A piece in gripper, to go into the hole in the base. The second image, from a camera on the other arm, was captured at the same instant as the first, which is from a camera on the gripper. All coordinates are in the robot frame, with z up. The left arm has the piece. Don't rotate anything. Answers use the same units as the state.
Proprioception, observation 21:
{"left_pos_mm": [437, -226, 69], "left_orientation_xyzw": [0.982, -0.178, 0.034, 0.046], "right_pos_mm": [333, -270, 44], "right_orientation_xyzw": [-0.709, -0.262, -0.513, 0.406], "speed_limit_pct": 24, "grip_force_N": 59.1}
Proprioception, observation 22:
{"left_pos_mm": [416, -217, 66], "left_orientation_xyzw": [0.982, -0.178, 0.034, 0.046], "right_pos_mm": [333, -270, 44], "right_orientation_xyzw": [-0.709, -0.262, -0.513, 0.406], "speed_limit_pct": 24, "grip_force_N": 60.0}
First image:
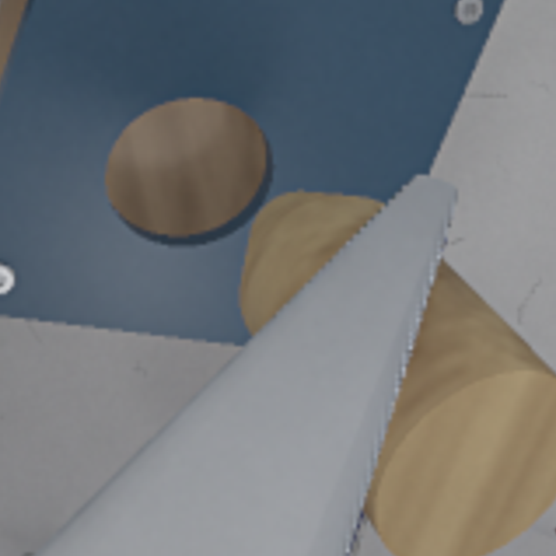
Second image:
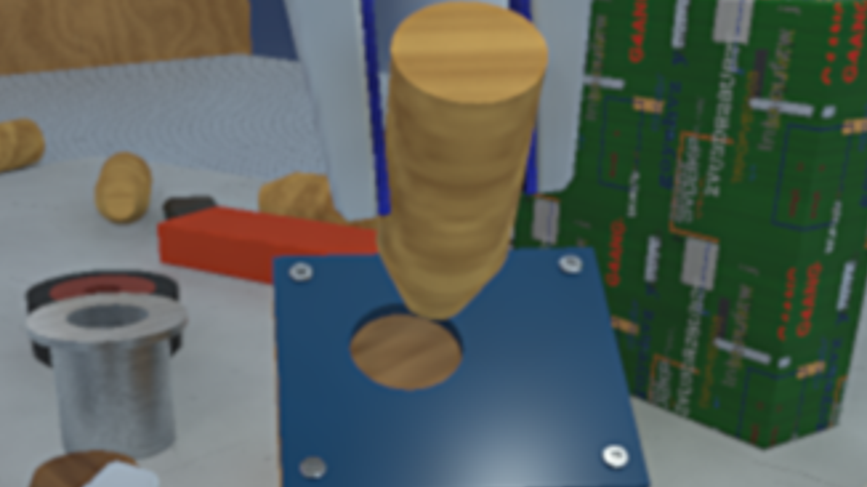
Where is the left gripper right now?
[416, -217, 66]
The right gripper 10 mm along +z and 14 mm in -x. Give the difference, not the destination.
[-14, 0, 10]
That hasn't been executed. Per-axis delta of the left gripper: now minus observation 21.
[-21, 9, -3]
